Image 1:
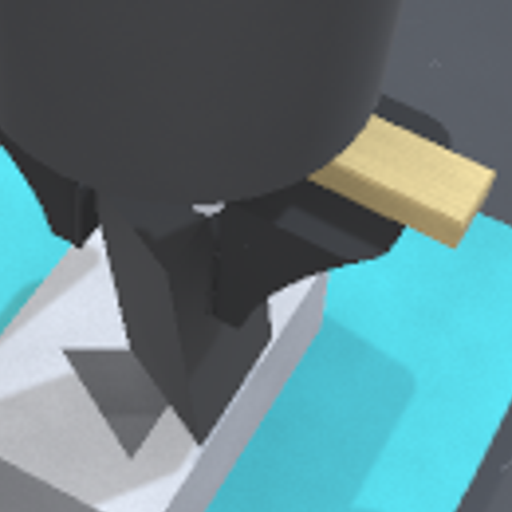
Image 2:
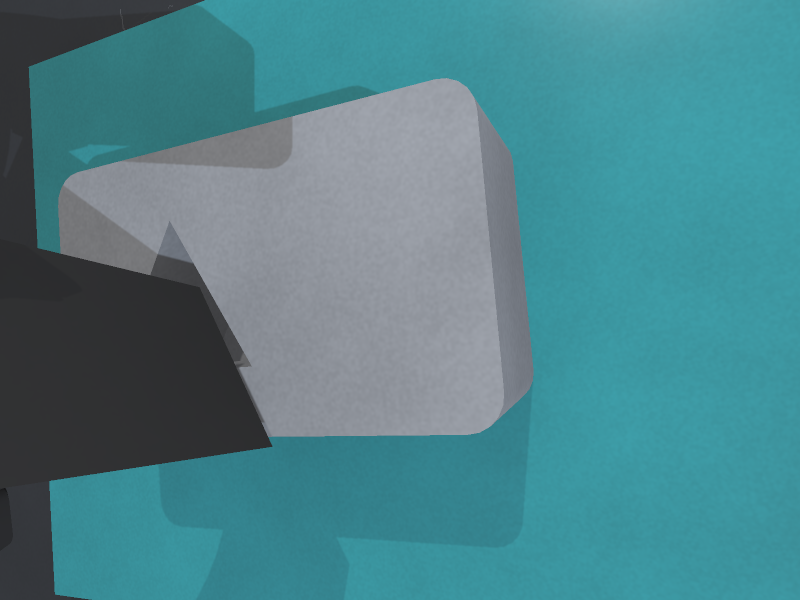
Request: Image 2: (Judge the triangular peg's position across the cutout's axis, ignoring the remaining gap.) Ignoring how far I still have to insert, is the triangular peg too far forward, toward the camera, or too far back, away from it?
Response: It's too far forward.
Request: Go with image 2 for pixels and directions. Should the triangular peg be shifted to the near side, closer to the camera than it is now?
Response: No
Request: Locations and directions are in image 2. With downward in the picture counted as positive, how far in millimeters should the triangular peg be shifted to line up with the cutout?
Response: -12 mm
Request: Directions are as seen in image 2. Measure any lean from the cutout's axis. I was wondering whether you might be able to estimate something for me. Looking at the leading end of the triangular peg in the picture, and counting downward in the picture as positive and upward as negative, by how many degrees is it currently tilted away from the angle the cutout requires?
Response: +7.8°
